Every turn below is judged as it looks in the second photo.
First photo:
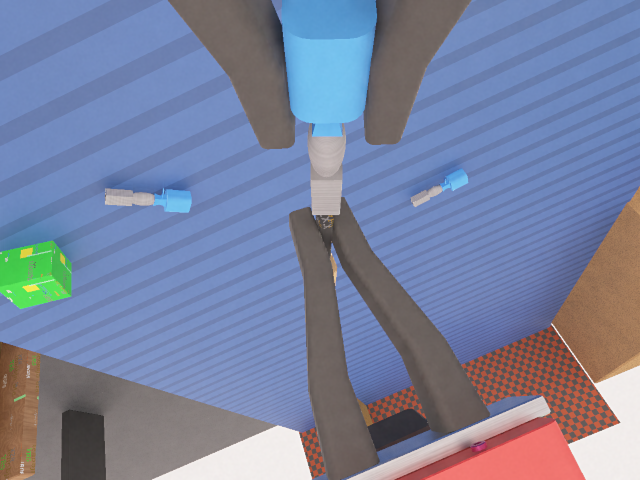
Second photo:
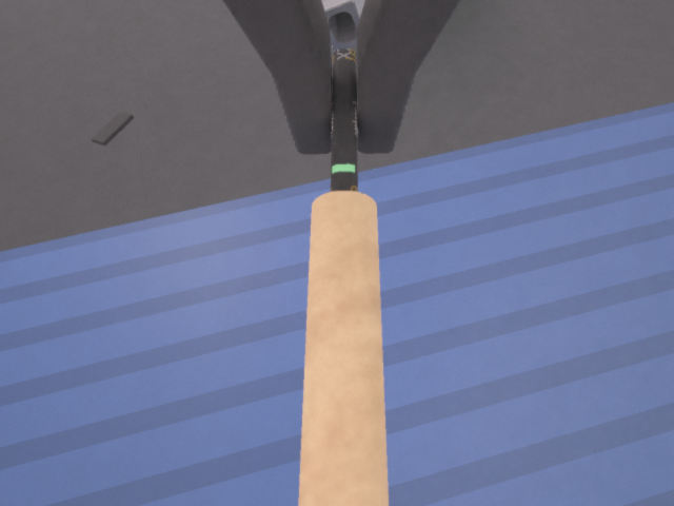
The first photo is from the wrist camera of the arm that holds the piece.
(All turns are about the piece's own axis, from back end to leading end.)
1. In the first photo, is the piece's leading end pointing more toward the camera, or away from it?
away

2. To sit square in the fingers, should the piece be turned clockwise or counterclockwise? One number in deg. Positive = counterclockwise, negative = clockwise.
0
